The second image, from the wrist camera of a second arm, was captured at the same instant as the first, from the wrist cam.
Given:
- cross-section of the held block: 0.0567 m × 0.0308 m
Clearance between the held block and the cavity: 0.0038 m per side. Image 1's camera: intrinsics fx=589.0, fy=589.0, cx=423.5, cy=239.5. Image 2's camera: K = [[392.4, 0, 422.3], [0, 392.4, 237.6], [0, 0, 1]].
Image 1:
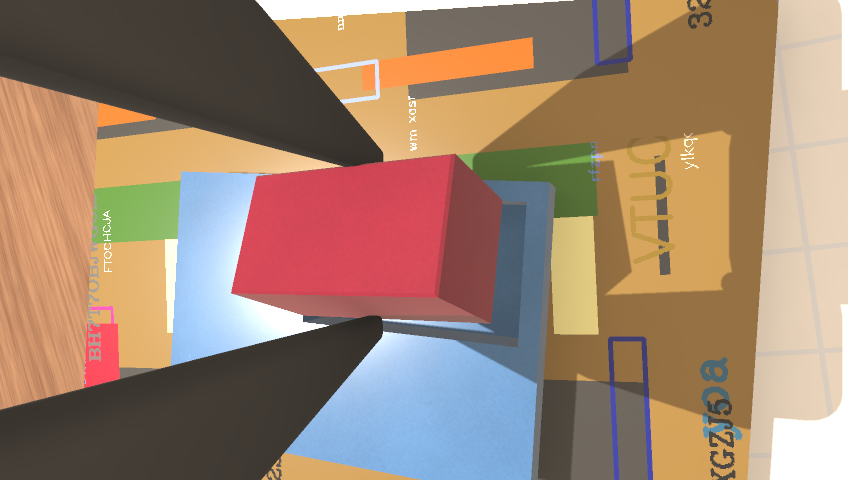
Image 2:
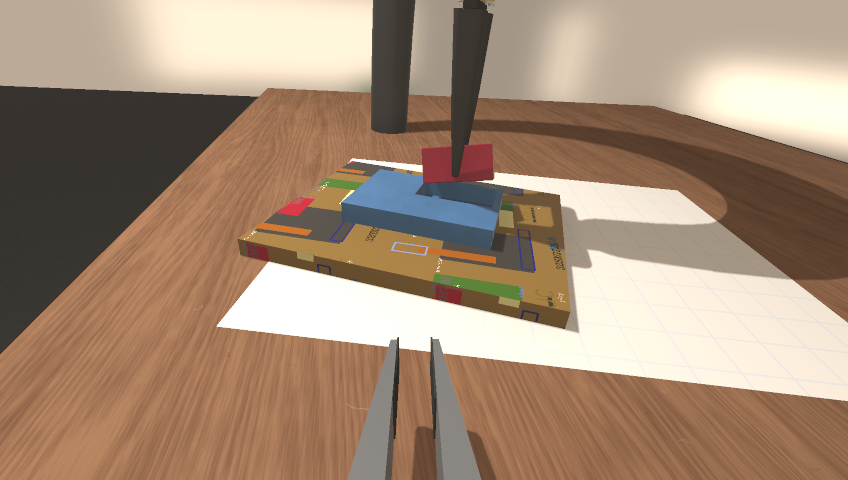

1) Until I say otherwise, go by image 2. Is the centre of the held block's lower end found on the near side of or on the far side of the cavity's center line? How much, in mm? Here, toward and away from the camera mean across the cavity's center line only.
Far side, 1.2 mm

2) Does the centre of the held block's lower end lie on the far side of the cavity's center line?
Yes
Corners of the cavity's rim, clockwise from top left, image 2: [426, 179], [497, 190], [492, 207], [414, 194]
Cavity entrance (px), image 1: [407, 265]

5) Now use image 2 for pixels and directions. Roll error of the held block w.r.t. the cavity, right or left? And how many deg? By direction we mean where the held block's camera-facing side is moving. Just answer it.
Right, 3°
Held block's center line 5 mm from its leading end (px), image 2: [459, 175]
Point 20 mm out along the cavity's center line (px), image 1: [380, 268]
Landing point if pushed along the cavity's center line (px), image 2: [458, 191]
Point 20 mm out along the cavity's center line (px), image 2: [460, 170]
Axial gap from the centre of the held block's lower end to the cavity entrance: 9.8 mm
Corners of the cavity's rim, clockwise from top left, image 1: [310, 193], [526, 201], [517, 347], [302, 322]
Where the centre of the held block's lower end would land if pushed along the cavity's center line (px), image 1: [410, 261]
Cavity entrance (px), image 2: [457, 192]

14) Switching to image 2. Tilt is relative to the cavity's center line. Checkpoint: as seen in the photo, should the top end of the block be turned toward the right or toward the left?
right
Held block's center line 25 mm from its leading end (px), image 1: [342, 232]
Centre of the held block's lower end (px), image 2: [459, 181]

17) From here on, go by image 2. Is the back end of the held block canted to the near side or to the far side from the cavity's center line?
Far side

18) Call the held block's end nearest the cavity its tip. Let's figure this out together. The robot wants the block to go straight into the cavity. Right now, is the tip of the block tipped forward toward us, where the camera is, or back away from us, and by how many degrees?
Forward toward us, 18 degrees.
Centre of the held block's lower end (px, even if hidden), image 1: [398, 262]
